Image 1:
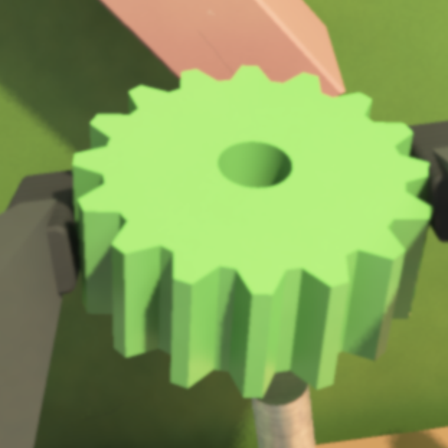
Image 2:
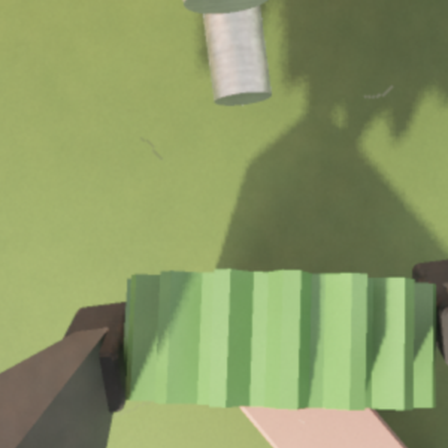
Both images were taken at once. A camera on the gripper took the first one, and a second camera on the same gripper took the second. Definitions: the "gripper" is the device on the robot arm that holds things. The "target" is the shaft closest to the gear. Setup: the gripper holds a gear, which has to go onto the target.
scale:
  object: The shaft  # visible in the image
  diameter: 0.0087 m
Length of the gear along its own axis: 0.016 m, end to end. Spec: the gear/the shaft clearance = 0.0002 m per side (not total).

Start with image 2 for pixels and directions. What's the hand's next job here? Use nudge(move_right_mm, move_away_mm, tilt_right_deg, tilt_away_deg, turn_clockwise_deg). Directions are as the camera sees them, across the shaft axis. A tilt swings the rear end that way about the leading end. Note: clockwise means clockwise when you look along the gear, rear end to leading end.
nudge(-2.2, 5.5, 9, 4, 0)

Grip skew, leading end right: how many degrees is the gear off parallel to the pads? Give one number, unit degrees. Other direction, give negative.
9

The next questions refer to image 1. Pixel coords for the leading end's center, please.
(247, 263)

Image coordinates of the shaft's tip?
(279, 383)

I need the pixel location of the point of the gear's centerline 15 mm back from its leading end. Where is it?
(254, 173)

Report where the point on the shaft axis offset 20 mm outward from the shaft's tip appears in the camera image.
(266, 281)

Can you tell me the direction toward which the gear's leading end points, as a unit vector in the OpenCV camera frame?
[-0.07, 0.82, 0.57]

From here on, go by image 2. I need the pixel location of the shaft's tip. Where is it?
(243, 98)

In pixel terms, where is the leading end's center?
(282, 284)

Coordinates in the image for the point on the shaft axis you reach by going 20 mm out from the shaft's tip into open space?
(260, 230)

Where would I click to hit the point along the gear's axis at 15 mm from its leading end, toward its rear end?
(279, 390)

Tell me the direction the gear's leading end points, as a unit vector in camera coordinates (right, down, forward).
[0.03, -0.99, 0.13]

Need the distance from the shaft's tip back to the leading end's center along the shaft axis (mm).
28.5 mm

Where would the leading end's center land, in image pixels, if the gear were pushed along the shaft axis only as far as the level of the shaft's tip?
(256, 88)

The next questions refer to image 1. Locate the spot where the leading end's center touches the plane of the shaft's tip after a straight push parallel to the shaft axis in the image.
(267, 413)
